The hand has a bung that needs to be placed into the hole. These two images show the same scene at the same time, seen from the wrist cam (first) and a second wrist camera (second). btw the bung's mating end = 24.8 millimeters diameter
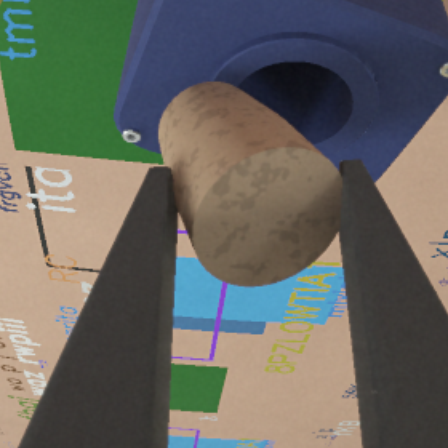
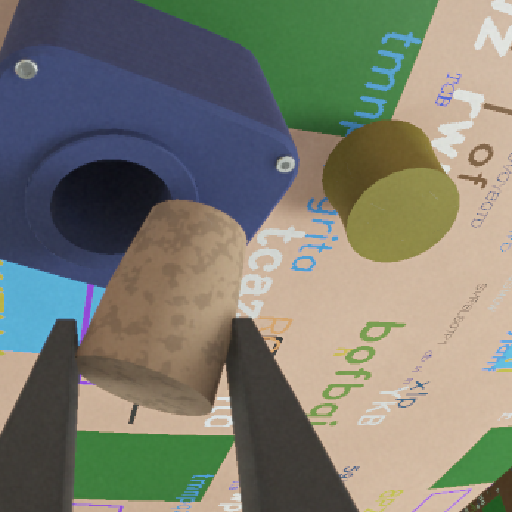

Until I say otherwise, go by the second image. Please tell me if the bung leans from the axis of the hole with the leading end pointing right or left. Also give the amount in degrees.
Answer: Right, 23°
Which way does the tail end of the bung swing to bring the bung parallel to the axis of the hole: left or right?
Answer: Right
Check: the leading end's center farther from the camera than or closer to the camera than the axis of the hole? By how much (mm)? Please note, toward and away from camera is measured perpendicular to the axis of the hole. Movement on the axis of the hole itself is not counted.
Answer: Farther, 2.2 mm
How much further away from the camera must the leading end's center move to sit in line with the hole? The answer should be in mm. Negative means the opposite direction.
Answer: -2.2
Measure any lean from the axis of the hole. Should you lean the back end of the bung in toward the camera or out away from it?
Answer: toward
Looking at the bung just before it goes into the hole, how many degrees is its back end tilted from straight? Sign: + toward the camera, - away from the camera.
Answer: -17°
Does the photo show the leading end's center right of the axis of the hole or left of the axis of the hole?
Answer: Right
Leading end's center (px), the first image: (207, 128)
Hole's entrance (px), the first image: (292, 107)
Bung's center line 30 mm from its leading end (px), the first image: (262, 207)
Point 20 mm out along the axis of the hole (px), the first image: (296, 183)
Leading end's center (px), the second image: (197, 230)
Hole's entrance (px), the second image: (111, 209)
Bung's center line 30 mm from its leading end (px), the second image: (149, 367)
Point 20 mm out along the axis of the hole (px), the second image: (112, 279)
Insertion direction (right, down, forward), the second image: [-0.04, -0.68, 0.73]
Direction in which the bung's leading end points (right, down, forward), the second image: [0.33, -0.83, 0.45]
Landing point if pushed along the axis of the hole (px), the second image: (194, 210)
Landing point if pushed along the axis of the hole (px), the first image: (209, 106)
